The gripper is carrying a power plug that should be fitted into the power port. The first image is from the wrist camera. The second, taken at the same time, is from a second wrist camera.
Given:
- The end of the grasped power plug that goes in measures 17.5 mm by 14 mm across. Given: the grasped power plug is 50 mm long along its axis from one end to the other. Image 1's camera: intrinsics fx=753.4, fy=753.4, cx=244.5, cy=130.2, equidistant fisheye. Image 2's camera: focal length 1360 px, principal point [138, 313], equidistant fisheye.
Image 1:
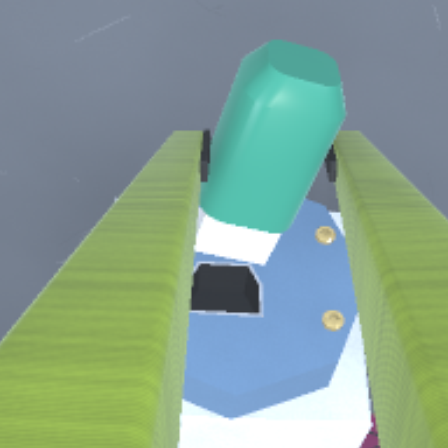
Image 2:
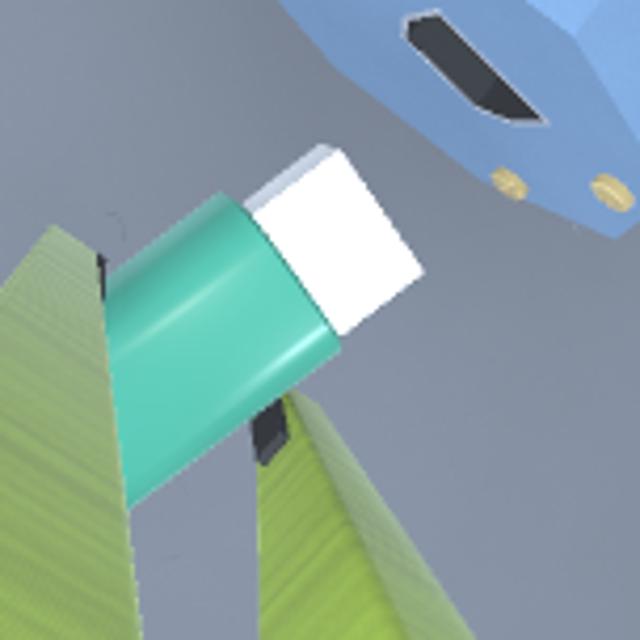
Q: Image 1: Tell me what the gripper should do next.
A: Swing the power plug's rear end 12 degrees to the left and 8 degrees nearer to the camera, pivoting on its tip. Move the power plug 1 mm to the right and 1 mm nearer to the camera. Then slide it straight in.
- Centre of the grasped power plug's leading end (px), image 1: [227, 237]
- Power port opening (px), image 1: [224, 288]
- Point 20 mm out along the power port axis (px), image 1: [230, 240]
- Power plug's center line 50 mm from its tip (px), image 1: [303, 63]
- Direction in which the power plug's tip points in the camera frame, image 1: [-0.31, 0.76, 0.56]
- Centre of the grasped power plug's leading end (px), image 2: [366, 203]
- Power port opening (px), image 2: [466, 70]
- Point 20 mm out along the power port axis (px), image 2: [366, 197]
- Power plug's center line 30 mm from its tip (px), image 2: [164, 356]
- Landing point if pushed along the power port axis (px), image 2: [468, 74]
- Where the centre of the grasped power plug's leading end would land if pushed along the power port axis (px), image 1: [221, 286]
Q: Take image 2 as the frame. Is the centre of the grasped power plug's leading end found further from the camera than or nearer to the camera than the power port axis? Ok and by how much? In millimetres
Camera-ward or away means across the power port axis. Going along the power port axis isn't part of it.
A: Further, 1 mm
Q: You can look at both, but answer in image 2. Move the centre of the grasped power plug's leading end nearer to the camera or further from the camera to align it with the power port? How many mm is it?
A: Nearer, 1 mm
